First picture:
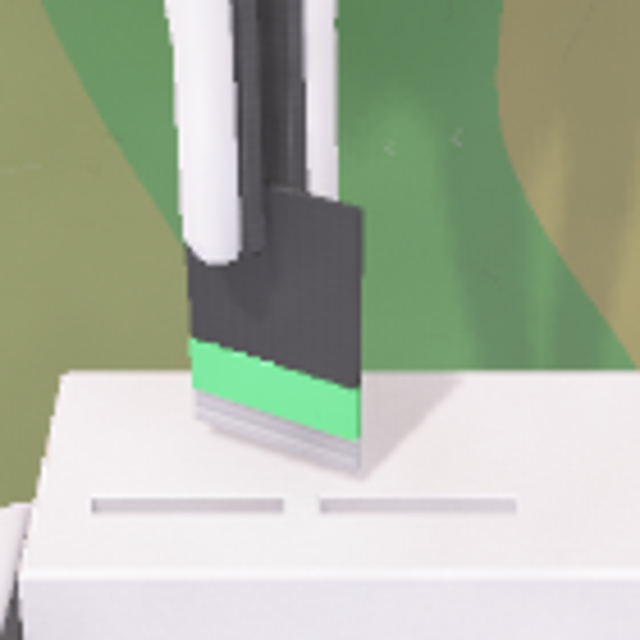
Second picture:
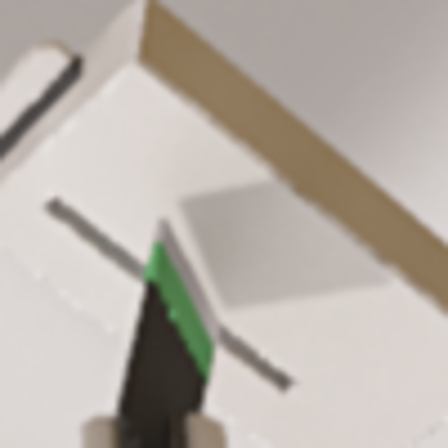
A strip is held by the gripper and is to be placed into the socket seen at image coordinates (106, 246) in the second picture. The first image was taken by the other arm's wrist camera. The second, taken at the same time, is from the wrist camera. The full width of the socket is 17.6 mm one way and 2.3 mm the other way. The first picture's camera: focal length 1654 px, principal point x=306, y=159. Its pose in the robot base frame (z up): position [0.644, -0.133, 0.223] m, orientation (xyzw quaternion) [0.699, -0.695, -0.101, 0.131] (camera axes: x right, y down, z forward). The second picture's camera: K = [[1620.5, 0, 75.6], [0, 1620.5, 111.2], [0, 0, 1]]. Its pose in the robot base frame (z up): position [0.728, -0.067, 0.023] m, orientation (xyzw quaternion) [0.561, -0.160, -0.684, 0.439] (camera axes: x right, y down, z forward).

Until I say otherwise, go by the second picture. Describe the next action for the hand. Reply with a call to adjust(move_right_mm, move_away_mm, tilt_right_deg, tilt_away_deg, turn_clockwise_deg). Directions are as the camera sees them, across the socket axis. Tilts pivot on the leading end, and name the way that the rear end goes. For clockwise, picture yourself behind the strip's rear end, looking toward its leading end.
adjust(-9.7, -0.4, 5, -5, -26)
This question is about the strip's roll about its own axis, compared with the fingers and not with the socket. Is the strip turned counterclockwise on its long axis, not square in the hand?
yes
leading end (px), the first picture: x=276, y=442
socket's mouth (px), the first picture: x=188, y=503
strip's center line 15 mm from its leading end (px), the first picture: x=273, y=318
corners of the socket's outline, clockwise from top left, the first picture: x=92, y=495, x=285, y=495, x=285, y=511, x=89, y=511
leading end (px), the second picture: x=189, y=272
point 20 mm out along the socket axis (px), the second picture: x=90, y=359
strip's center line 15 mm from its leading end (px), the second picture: x=170, y=366
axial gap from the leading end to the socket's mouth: 3 mm
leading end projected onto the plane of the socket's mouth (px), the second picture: x=190, y=258
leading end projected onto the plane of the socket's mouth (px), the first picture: x=276, y=464
